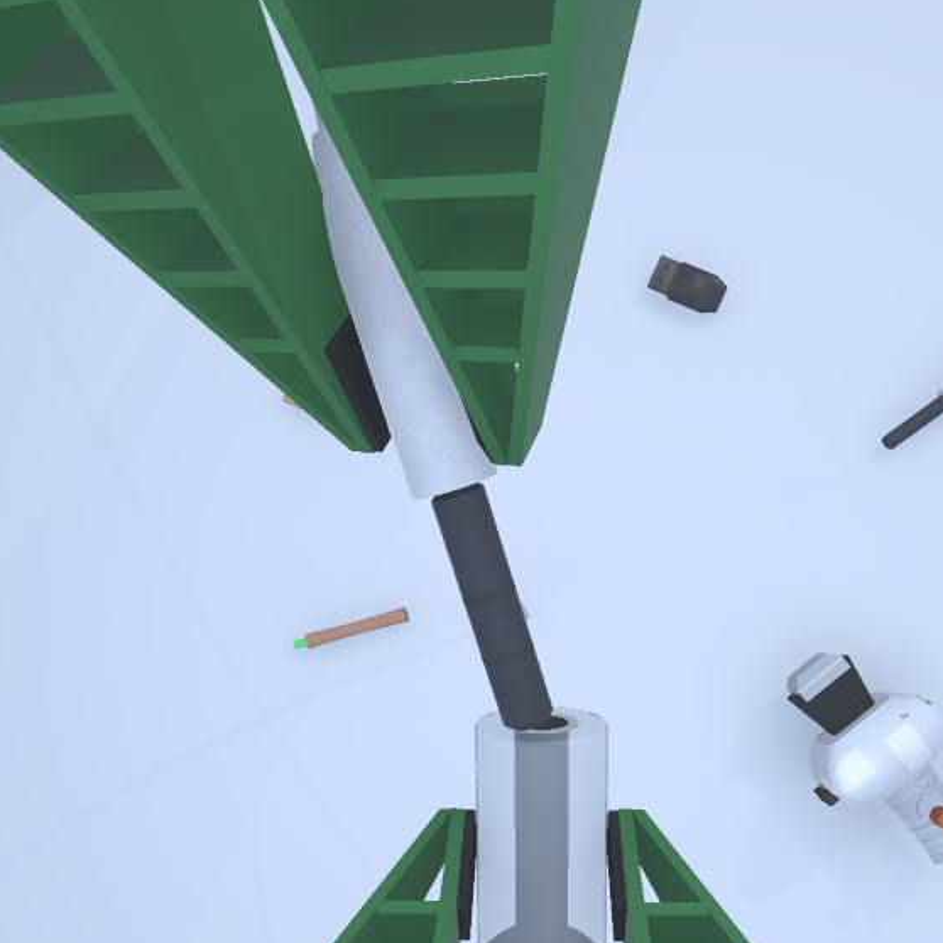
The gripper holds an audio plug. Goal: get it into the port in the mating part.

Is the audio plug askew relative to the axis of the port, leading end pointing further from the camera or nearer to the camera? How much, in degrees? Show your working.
If it were straight, the audio plug would be seen about 74° from end-on
It's seen about 69° from end-on
Its rear end leans 74 - 69 = 5° nearer to the camera, so its leading end points further from the camera
=> 5 degrees further
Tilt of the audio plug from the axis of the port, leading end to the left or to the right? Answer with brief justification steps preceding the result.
Leading end at (530, 722)
50 mm back along its center line: (399, 309)
If it were straight, that would be at (529, 294)
The difference has a component of 127.0 px to the left
At about 9.0 px/mm, that's 127.0 / 9.0 = 14.1 mm
Its rear end leans asin(14.1 / 50) = 16° that way, so its leading end points to the right
=> Right
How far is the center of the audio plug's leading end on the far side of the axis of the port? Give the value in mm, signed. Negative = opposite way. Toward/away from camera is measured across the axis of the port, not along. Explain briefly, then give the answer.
Leading end at (530, 722), port at (541, 722)
Gap along the axis ≈ 2.1 mm
Pushed straight in, it lands at (530, 738)
Its miss has a component of 16.2 px nearer to the camera
Scale that way ≈ 2.31 px/mm
Offset = 16.2 / 2.31 = 7.0 mm
=> -7.0
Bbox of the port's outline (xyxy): [514, 715, 568, 730]
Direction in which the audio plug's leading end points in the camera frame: [0.29, 0.93, 0.23]
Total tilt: 17 degrees
